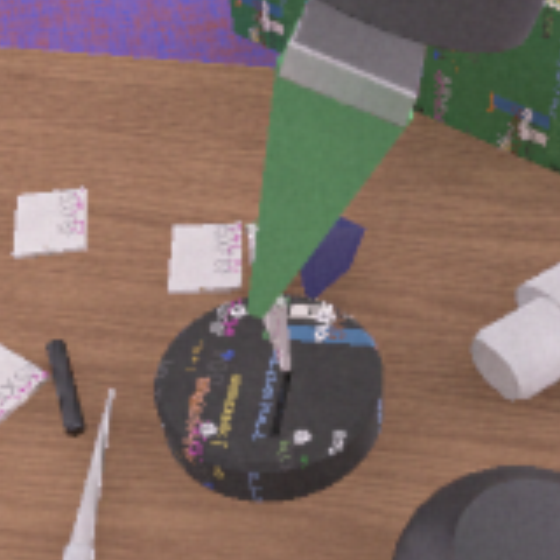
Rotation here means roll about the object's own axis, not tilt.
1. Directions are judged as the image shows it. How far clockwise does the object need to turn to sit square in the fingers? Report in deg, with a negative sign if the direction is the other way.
+28
